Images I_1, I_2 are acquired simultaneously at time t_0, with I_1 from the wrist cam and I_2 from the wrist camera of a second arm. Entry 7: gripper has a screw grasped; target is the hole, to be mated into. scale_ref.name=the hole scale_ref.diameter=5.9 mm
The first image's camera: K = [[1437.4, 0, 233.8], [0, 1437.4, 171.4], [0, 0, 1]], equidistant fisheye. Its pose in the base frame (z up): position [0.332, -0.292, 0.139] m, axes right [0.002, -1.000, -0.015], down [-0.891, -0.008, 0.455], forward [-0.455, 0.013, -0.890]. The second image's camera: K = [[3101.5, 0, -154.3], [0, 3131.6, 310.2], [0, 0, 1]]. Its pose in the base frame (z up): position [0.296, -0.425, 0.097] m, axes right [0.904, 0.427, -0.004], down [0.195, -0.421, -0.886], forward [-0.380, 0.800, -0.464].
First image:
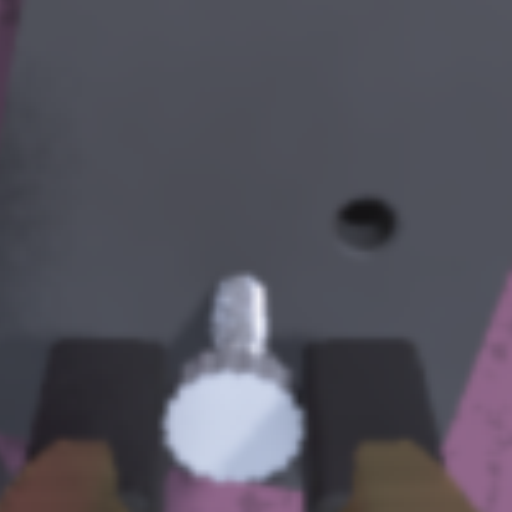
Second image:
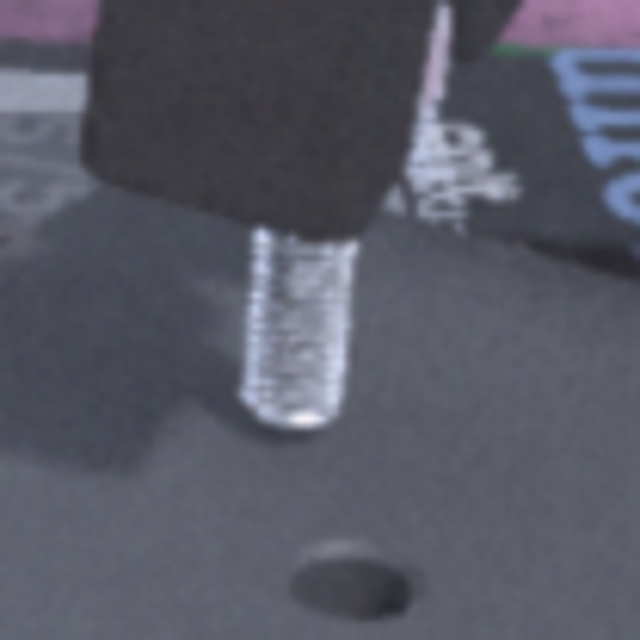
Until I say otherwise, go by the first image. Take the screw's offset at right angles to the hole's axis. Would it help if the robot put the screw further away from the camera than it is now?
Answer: No
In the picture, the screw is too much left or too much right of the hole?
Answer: Too much left
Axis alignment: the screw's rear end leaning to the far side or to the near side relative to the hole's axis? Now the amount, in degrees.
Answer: 0°
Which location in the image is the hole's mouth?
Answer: (365, 227)
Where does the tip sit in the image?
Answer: (240, 297)
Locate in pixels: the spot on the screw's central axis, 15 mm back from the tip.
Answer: (235, 385)
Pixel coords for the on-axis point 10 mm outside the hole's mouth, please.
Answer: (372, 281)
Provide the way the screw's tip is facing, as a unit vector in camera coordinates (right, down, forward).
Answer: [0.03, -0.45, 0.89]
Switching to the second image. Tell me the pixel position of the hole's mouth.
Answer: (353, 579)
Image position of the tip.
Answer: (291, 404)
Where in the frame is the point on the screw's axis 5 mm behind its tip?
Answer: (298, 316)
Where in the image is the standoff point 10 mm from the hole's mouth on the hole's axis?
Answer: (369, 393)
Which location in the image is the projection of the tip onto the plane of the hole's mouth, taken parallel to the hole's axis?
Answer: (289, 431)
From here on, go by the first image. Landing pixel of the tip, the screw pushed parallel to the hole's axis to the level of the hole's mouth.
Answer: (240, 288)
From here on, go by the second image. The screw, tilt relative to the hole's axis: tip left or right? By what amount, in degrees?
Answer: 0°
